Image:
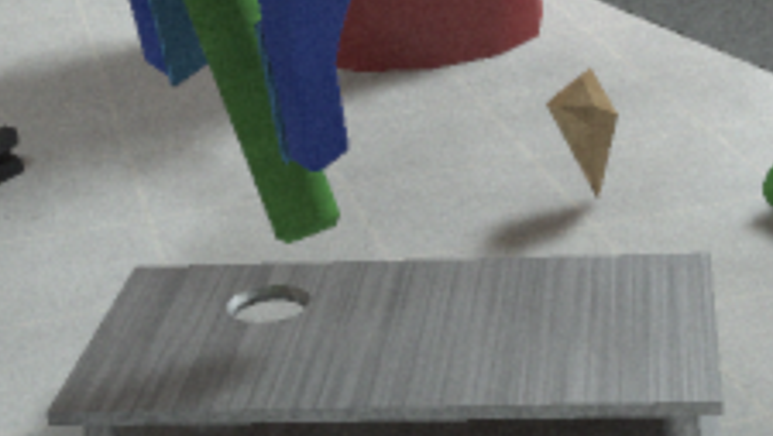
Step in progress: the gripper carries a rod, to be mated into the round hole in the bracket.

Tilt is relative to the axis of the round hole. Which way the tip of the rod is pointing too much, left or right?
It points too much to the right.

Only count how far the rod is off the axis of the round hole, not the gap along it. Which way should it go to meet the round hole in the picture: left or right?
Left

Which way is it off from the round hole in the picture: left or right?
Right

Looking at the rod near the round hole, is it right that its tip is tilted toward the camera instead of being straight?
Yes

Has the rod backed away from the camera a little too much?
No

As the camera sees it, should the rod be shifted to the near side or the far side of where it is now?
the far side
